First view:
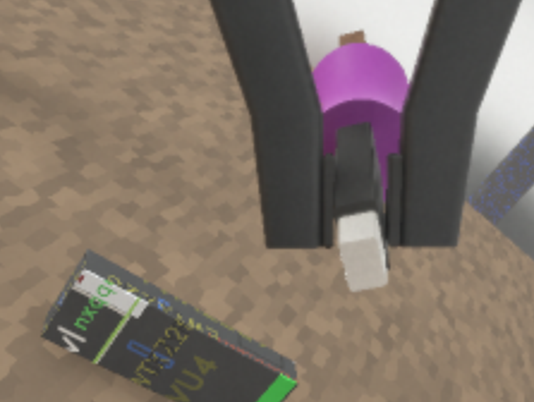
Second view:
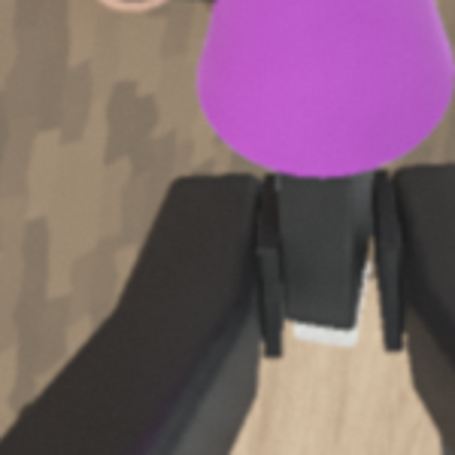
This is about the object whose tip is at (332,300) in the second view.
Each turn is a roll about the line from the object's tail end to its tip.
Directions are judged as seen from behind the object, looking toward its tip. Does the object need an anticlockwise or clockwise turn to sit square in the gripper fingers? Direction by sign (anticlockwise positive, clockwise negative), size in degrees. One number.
12.6
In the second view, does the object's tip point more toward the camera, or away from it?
away
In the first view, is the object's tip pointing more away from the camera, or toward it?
toward
